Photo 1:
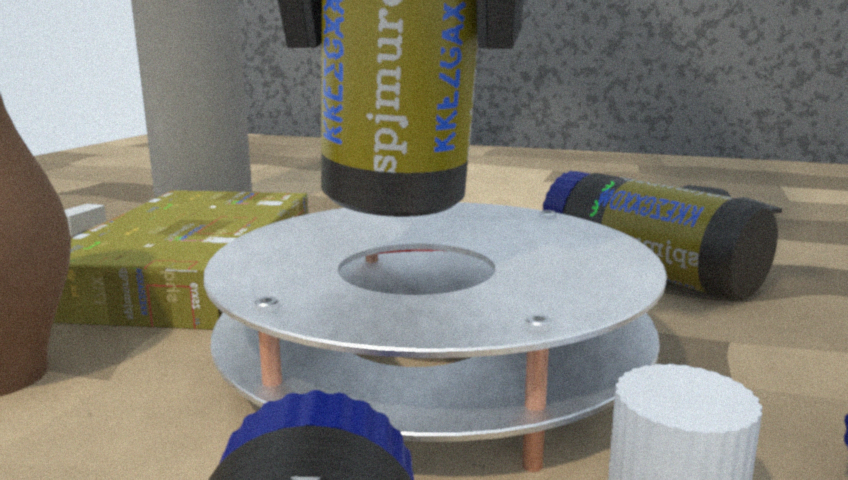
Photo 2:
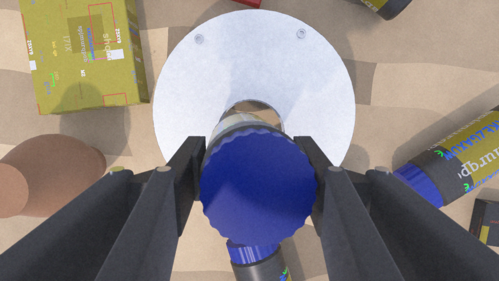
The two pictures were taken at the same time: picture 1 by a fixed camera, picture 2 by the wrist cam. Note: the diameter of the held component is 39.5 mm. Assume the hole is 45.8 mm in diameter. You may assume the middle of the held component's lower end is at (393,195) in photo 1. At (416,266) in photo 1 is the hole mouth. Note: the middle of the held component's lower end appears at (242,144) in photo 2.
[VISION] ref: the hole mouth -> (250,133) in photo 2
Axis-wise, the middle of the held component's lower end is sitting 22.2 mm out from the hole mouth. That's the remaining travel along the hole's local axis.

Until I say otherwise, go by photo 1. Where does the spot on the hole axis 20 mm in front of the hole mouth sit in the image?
(415,199)

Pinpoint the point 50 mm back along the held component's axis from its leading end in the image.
(402,4)

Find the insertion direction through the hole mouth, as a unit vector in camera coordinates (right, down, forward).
[0.01, 0.96, 0.29]

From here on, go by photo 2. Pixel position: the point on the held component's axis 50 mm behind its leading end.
(248,162)

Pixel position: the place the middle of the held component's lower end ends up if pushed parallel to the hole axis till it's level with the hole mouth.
(243,141)

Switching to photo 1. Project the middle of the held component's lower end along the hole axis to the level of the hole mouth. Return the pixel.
(394,271)

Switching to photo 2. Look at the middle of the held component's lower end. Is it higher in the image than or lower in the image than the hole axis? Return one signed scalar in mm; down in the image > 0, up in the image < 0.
+5.6

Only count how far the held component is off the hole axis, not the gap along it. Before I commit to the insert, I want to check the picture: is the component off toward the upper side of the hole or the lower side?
It's off toward the lower side in the picture.

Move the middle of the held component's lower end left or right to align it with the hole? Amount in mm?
Right, 5.0 mm

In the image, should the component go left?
No

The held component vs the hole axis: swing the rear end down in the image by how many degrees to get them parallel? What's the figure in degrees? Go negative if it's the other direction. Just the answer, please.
-4

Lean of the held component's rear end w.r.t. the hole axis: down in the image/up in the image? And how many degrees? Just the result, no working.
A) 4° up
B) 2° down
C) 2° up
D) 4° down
D
